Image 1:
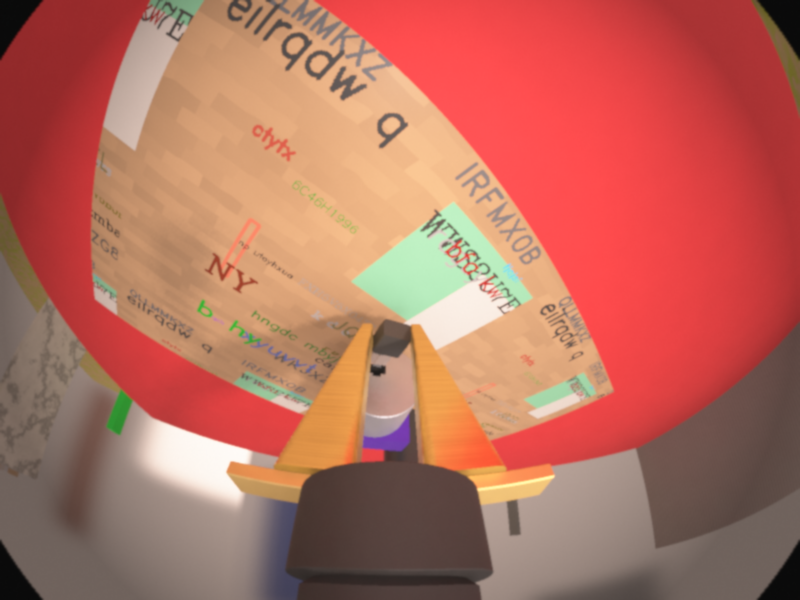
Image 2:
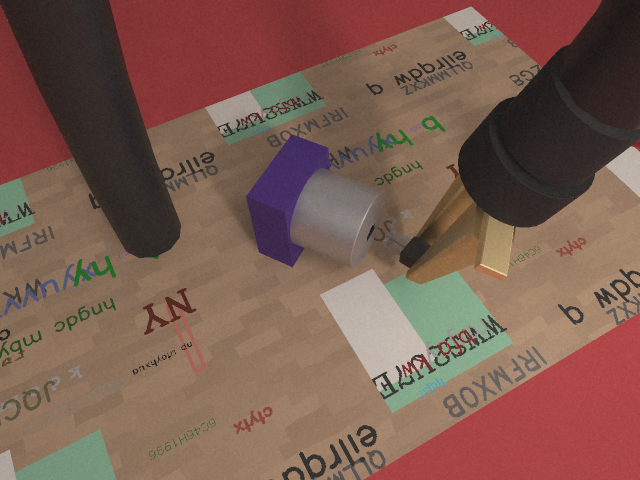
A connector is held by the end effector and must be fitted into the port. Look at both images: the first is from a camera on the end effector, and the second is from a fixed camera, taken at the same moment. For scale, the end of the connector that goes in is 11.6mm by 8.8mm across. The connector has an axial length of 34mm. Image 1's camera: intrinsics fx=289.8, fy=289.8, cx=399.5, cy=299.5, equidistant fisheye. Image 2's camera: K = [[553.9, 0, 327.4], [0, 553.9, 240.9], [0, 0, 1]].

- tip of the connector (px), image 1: [376, 359]
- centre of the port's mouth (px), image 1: [377, 369]
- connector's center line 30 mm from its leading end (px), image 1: [395, 333]
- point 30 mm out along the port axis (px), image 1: [384, 344]
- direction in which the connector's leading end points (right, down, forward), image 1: [-0.40, 0.63, 0.66]
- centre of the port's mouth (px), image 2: [370, 232]
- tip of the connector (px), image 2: [388, 237]
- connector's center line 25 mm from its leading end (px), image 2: [419, 256]
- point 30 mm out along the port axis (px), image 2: [412, 249]
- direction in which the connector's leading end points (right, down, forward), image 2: [-0.78, -0.51, 0.36]
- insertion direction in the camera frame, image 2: [-0.89, -0.37, 0.26]
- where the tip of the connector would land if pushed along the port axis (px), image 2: [371, 230]
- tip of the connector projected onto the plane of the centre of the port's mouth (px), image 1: [374, 368]
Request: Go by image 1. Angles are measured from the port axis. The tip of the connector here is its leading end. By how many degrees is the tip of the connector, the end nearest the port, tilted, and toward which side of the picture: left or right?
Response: 11° to the left
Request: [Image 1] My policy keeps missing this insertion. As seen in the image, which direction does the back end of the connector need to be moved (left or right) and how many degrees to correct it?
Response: Left, 11 degrees
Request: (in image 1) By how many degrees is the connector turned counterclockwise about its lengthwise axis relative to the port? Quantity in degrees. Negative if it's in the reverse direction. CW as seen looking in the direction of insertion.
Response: 1
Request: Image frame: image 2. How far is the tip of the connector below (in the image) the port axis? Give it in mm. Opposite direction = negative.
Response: -2
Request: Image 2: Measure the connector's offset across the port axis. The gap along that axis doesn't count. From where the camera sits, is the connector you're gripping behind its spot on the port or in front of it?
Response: Behind
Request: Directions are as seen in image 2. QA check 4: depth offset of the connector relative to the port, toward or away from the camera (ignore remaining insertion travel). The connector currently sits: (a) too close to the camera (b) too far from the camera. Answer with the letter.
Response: b
